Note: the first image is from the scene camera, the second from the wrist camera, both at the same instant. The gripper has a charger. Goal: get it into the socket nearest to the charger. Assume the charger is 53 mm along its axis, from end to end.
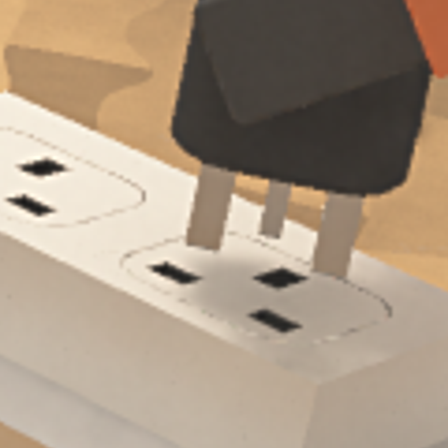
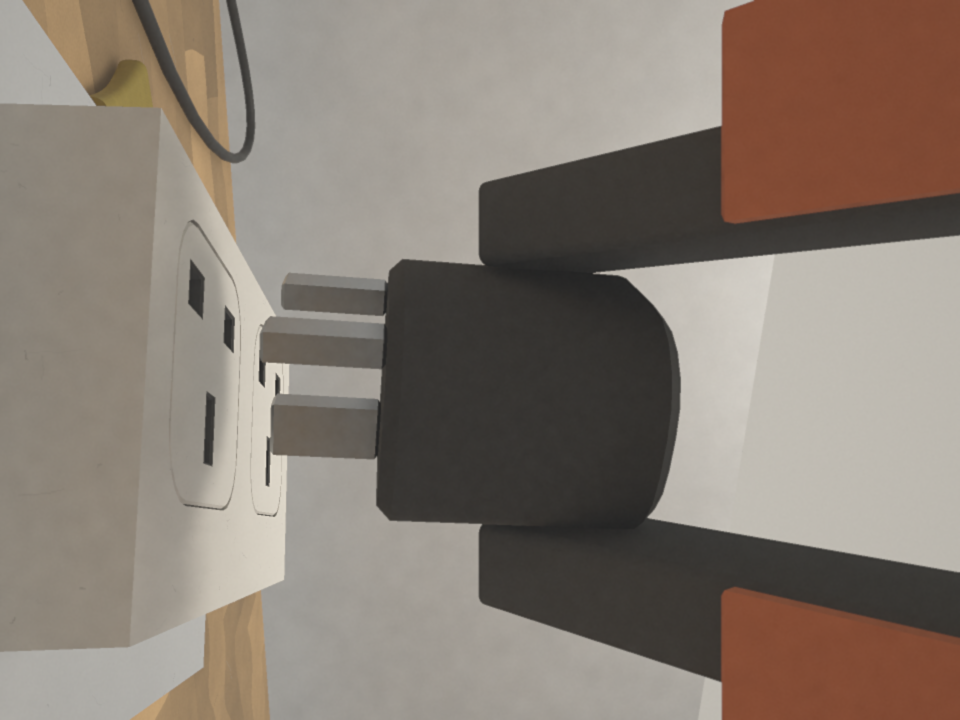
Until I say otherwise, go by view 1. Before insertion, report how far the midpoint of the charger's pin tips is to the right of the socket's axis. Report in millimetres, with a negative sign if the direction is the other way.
0.4

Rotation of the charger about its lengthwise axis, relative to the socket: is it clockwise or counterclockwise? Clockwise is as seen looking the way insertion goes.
Counterclockwise

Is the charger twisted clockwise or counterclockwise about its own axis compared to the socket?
Counterclockwise

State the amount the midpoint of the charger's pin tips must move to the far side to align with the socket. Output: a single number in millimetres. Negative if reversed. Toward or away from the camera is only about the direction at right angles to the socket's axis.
0.2

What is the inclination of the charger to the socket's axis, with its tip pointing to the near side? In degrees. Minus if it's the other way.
3.9
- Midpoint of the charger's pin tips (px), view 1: [268, 243]
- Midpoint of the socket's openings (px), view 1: [255, 286]
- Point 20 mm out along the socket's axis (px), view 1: [279, 182]
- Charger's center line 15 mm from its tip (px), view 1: [285, 163]
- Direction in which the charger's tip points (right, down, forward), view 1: [-0.15, 0.93, 0.34]
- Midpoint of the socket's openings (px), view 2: [211, 376]
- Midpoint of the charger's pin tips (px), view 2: [272, 376]
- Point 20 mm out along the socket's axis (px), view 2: [354, 376]
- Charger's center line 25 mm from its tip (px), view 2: [447, 386]
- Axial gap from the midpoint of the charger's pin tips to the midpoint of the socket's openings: 8.5 mm
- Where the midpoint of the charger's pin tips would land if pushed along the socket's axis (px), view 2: [211, 376]
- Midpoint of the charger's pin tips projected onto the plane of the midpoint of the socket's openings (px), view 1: [257, 287]
